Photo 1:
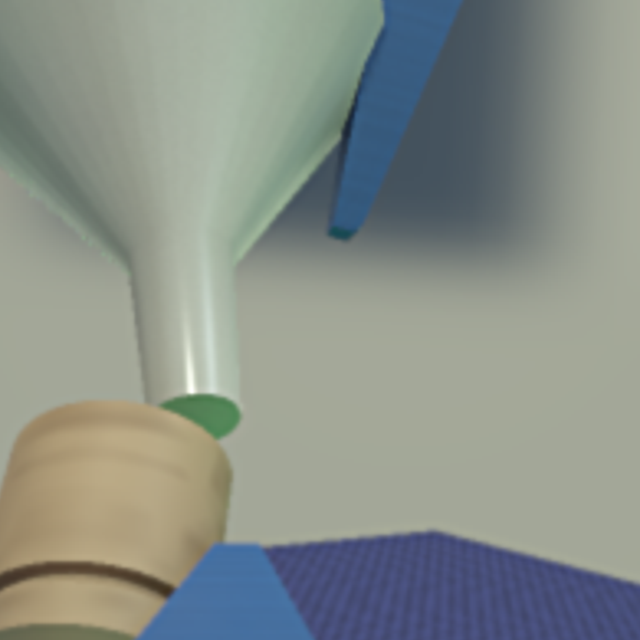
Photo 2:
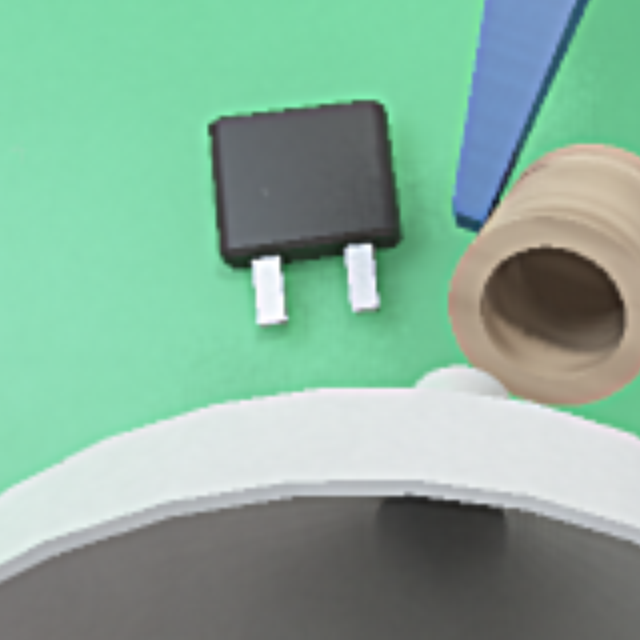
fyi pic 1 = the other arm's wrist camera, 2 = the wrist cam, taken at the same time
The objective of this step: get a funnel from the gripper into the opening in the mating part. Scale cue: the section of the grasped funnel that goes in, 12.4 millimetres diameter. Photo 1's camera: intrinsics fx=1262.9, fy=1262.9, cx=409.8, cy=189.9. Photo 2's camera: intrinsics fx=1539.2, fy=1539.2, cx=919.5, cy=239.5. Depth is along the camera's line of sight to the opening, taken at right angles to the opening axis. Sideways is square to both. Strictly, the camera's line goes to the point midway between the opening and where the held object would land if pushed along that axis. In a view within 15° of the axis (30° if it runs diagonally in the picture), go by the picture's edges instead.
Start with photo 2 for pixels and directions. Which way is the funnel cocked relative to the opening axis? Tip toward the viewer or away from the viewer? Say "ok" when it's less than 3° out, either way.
Away
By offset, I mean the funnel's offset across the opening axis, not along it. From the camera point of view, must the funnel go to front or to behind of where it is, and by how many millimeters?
To front, 7.8 mm
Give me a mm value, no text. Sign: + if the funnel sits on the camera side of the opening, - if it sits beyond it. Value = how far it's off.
-7.8
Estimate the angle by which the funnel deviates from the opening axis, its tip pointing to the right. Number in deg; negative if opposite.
-9
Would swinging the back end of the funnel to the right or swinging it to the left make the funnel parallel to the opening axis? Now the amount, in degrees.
9° left
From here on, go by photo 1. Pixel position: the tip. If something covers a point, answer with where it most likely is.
(194, 420)
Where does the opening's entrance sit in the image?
(122, 470)
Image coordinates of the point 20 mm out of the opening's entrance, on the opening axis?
(154, 317)
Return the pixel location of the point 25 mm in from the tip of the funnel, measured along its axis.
(180, 245)
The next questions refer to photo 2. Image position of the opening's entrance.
(553, 313)
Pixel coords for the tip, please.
(458, 414)
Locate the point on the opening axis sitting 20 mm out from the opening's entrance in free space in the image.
(503, 409)
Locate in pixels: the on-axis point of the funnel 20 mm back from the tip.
(442, 522)
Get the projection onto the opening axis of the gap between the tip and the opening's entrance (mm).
11.7
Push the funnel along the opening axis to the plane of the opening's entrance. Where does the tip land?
(490, 358)
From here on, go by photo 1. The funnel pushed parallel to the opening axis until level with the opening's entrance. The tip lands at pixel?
(179, 513)
